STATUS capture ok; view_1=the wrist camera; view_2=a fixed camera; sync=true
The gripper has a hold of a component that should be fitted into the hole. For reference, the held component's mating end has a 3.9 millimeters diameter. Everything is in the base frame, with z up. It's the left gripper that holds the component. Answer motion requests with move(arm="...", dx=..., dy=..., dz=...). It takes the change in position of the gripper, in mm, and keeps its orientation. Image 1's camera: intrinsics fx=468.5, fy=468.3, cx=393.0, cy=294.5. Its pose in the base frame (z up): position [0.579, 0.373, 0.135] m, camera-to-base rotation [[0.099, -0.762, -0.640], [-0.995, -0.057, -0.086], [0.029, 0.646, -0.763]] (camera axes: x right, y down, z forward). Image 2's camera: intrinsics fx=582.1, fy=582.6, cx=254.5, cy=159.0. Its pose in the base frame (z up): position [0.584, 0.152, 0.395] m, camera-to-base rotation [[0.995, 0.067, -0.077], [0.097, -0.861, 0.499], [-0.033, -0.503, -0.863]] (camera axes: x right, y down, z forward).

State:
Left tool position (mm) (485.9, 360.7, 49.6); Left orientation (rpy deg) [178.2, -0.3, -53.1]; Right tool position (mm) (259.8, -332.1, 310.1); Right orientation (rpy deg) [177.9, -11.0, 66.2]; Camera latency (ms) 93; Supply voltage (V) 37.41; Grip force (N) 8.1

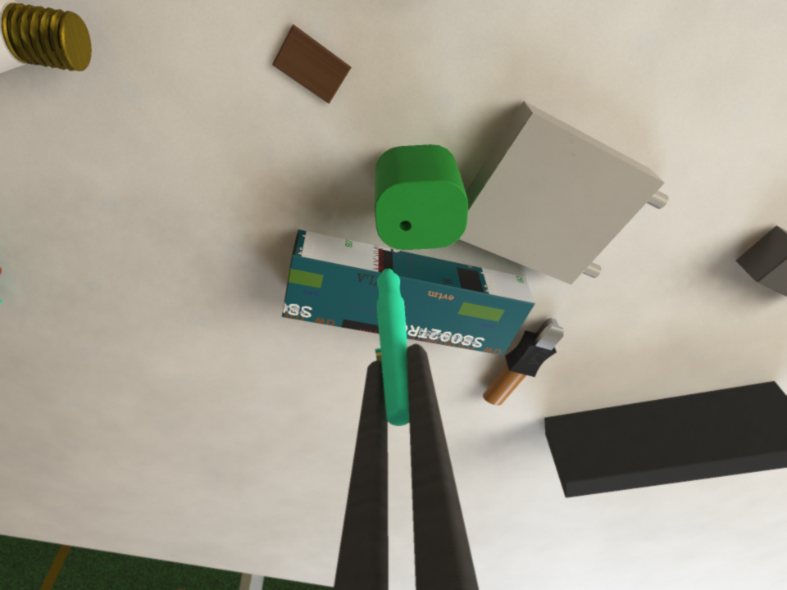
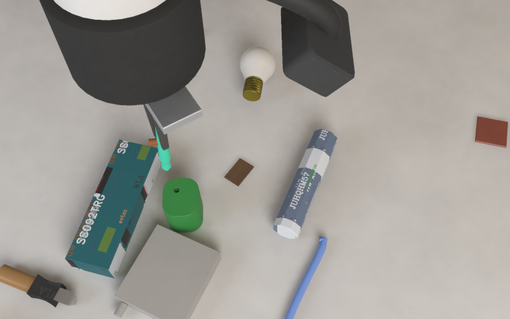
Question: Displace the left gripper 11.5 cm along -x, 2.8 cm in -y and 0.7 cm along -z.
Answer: move(arm="left", dx=-115.0, dy=-28.0, dz=-7.0)

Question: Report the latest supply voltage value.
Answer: 37.41 V

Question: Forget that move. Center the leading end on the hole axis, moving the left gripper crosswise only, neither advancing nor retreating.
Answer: move(arm="left", dx=5.2, dy=-6.4, dz=0.0)
